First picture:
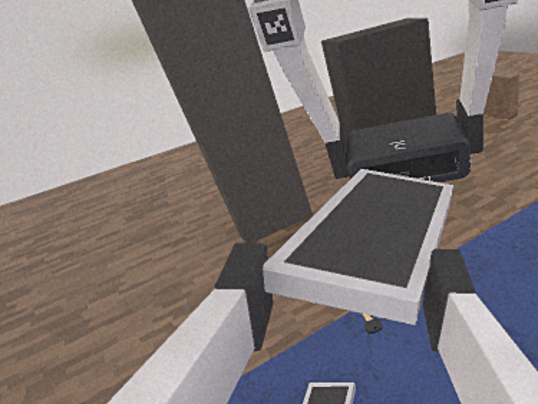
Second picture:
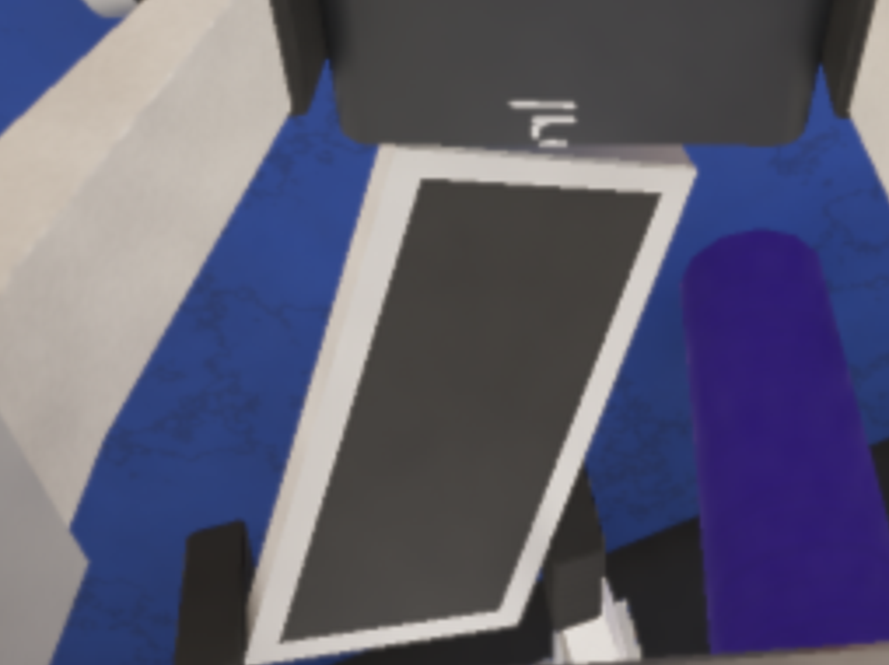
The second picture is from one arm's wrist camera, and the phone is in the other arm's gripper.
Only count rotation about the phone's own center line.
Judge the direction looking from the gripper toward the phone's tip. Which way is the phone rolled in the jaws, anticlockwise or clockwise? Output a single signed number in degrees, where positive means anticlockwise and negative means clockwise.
-2
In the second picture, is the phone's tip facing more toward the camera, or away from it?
Toward
